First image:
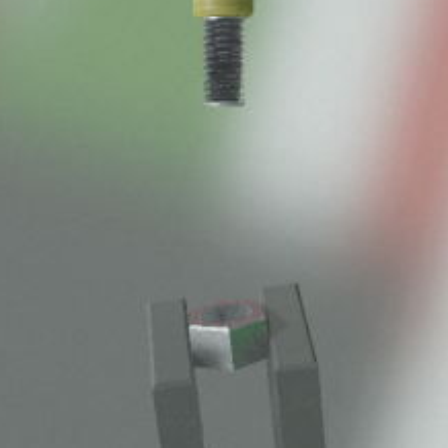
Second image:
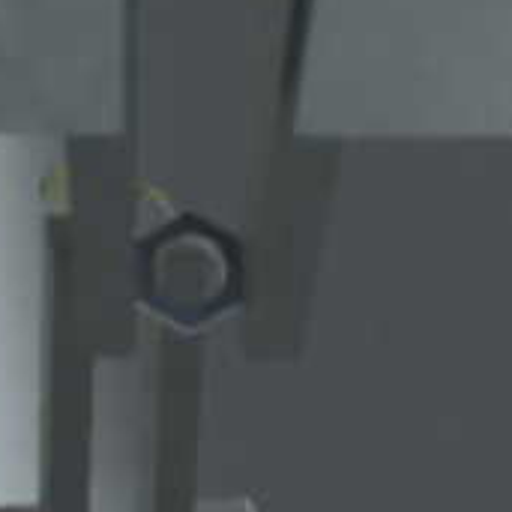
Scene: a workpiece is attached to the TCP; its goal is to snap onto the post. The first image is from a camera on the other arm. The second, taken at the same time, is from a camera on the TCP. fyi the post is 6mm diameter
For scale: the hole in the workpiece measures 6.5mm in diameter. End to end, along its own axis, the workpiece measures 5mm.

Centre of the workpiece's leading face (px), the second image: (187, 277)

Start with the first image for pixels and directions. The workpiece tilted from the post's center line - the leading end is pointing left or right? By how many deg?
Left, 6°

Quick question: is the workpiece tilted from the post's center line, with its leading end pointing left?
Yes
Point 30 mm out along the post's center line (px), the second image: (194, 243)
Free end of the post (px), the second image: (150, 224)
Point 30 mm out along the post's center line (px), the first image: (225, 343)
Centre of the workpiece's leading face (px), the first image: (225, 313)

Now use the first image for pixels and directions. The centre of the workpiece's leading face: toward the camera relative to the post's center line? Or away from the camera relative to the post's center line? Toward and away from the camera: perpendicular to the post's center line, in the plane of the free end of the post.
Toward

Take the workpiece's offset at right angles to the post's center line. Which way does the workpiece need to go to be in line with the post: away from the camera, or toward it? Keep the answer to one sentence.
It needs to go away from the camera.
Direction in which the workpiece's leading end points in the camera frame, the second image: [0.01, 0.14, 0.99]
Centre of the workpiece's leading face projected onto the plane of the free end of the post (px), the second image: (150, 256)
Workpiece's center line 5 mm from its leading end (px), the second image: (189, 270)
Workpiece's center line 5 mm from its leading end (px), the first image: (230, 352)
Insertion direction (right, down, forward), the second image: [-0.11, -0.08, 0.99]

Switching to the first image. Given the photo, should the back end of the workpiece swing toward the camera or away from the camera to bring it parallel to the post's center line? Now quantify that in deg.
Toward, 13°

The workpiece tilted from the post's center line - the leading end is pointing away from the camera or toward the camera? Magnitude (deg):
Toward, 13°
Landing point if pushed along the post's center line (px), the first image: (224, 105)
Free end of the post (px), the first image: (223, 106)
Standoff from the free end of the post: 26 mm
